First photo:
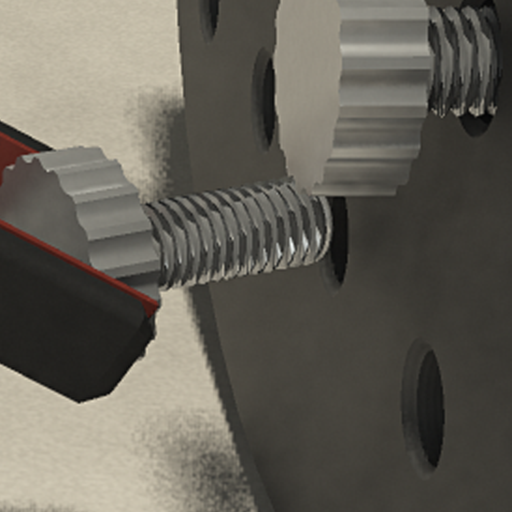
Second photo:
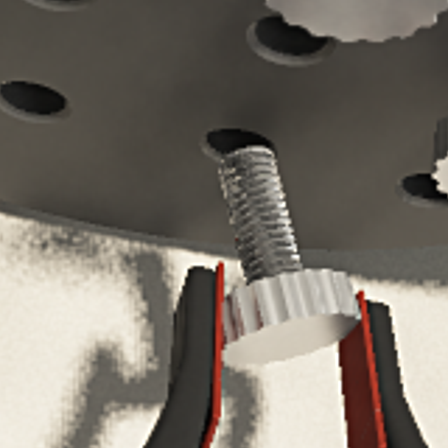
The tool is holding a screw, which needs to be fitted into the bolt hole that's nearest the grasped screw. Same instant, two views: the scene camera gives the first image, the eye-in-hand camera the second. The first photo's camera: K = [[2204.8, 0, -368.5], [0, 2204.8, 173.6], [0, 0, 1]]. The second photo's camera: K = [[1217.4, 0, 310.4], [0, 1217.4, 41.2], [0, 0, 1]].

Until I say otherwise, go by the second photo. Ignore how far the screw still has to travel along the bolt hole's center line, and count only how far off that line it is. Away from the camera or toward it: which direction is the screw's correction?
Away from the camera.
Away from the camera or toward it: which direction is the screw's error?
Toward the camera.
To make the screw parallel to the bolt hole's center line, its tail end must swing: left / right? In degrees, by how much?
Left, 20°
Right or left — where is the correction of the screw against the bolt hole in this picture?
Left
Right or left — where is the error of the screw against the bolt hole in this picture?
Right
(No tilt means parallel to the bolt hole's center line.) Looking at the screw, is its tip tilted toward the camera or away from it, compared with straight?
toward
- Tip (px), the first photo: [308, 218]
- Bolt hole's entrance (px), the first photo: [332, 234]
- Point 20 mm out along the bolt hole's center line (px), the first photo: [103, 234]
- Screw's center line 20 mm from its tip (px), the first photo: [104, 256]
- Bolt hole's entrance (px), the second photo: [238, 148]
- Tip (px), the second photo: [245, 158]
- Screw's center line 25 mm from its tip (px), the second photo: [288, 333]
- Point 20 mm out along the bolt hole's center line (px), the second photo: [218, 281]
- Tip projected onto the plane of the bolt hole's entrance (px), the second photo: [247, 143]
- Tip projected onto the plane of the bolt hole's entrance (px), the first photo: [337, 218]
